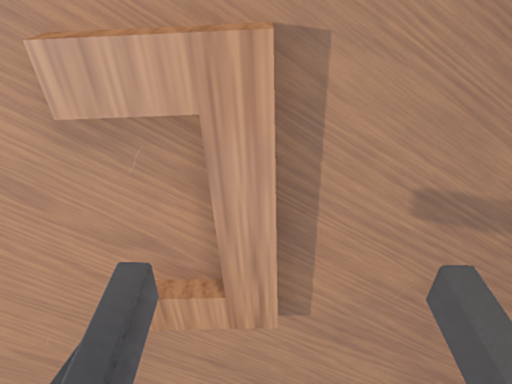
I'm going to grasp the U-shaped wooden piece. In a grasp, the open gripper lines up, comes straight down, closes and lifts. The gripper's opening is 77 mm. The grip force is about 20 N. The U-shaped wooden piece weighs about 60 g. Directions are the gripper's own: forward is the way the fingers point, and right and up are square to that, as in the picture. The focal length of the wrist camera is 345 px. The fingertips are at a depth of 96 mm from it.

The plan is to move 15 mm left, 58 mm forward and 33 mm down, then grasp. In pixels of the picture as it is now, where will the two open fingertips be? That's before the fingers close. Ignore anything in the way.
(165, 231) and (328, 233)

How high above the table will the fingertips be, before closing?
10 mm

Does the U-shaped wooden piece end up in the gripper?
Yes.
